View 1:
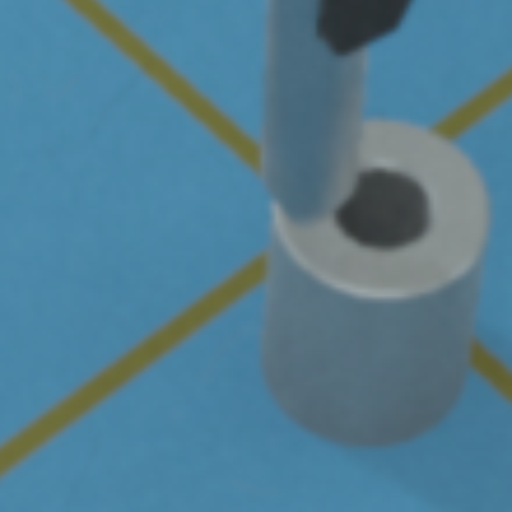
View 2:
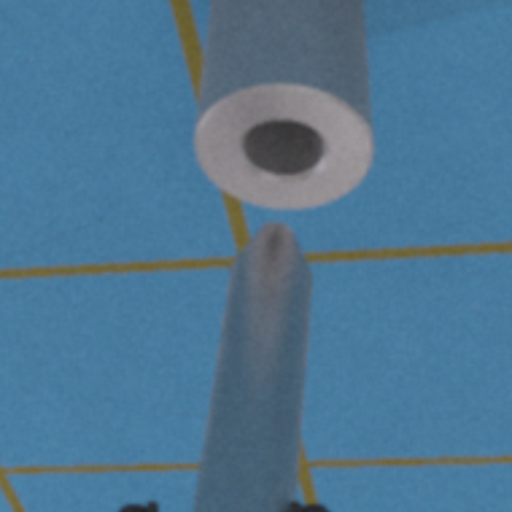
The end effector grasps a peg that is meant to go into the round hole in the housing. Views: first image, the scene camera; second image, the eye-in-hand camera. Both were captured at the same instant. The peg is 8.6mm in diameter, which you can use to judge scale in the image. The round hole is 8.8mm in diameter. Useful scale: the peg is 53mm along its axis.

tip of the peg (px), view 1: [307, 210]
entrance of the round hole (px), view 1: [382, 204]
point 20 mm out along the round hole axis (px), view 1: [399, 66]
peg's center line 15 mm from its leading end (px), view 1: [313, 95]
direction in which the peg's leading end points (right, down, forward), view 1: [-0.02, 0.72, 0.70]
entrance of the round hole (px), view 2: [283, 152]
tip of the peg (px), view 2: [276, 234]
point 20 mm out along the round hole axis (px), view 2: [279, 325]
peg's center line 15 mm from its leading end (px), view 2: [261, 365]
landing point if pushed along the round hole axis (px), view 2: [277, 201]
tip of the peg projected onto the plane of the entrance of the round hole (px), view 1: [304, 239]
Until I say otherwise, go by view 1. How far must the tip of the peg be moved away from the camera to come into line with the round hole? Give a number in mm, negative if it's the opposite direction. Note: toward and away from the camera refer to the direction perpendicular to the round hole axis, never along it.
5
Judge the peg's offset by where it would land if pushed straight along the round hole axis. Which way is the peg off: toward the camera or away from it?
Toward the camera, 5 mm.
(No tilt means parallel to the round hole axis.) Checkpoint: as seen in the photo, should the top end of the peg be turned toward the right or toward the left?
right
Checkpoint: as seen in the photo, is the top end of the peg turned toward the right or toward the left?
left
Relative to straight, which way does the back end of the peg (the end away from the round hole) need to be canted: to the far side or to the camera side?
Camera side
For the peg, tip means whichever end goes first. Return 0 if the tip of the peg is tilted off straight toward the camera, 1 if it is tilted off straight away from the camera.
0
